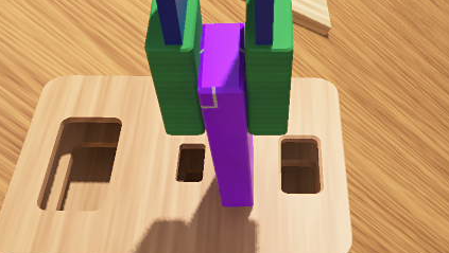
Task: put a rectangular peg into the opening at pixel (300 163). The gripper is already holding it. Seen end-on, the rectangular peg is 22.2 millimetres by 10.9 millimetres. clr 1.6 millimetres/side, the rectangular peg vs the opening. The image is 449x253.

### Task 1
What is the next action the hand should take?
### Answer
Swing the rectangular peg's tail end 7° away from the camera, pivoting on its leading end. Shift the rectangular peg 21.9 mm right and 9.1 mm away from the camera. Then guide it straight in.
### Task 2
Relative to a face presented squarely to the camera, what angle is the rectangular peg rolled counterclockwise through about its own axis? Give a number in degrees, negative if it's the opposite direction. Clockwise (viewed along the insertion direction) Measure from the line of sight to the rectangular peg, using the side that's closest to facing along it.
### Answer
-8
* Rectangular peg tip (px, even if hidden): [238, 179]
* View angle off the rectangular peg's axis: 29°
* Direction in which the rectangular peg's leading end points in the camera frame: [0.03, 0.45, 0.89]
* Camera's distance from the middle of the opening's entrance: 18.8 cm
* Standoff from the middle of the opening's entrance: 1.5 mm
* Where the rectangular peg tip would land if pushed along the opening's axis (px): [238, 182]
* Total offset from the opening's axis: 23.7 mm
